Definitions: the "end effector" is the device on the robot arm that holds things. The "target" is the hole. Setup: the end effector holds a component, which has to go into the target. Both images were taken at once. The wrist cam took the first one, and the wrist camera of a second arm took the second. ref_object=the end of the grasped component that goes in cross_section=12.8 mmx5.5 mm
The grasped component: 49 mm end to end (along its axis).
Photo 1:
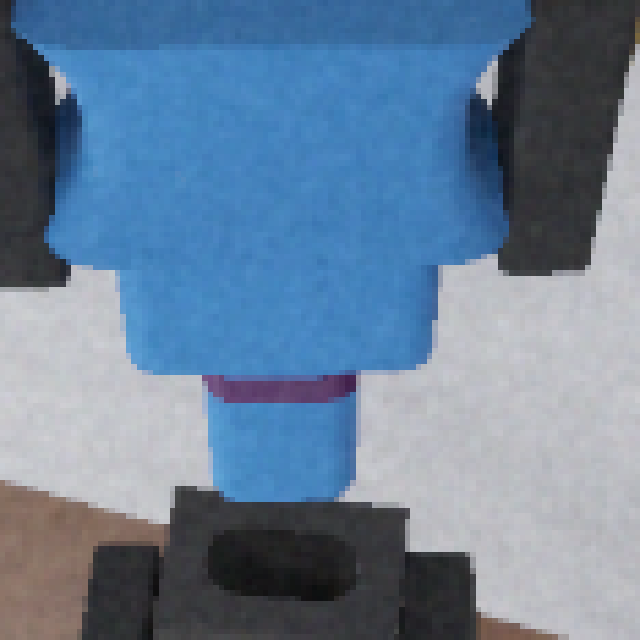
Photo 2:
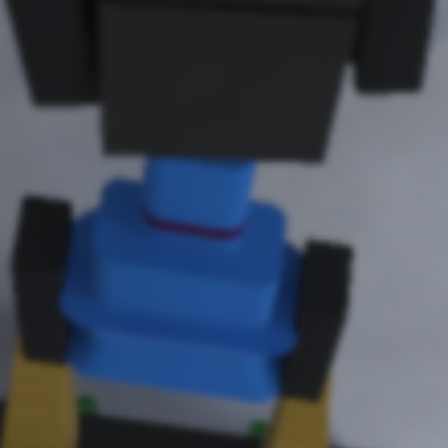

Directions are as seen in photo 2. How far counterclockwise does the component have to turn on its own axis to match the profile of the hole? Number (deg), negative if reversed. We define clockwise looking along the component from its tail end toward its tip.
-8

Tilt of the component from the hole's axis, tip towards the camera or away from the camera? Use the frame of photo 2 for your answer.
towards

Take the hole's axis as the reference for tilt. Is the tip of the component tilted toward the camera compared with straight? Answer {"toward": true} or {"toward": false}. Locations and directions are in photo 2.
{"toward": true}

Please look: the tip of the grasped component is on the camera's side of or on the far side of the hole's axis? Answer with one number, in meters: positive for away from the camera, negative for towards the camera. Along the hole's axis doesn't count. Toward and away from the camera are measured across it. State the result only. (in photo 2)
0.0026

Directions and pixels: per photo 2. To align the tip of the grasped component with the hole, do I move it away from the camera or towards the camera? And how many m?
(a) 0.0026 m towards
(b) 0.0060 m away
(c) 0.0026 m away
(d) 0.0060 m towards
a

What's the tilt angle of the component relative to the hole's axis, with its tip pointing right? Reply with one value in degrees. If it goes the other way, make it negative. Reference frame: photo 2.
1

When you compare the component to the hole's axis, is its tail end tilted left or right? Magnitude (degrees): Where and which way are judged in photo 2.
1° left

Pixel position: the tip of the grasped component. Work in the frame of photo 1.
(284, 477)

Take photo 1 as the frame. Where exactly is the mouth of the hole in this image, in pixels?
(282, 563)

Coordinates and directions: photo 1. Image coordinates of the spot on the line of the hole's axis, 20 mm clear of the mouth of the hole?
(275, 431)

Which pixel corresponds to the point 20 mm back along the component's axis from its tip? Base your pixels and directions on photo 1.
(279, 303)

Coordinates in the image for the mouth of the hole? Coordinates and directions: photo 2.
(210, 100)

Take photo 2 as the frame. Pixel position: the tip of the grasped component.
(202, 143)

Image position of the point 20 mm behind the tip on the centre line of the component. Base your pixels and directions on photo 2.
(191, 236)

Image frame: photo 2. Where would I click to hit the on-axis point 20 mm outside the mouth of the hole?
(198, 219)

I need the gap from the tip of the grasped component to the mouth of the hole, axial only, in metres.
0.0100

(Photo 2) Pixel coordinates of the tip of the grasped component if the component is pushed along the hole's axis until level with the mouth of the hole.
(208, 79)

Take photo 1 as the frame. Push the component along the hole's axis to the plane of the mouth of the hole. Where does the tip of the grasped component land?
(287, 539)

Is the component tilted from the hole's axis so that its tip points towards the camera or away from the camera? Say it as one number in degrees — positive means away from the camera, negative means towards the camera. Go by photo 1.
-6

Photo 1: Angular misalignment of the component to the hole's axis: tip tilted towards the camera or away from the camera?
towards
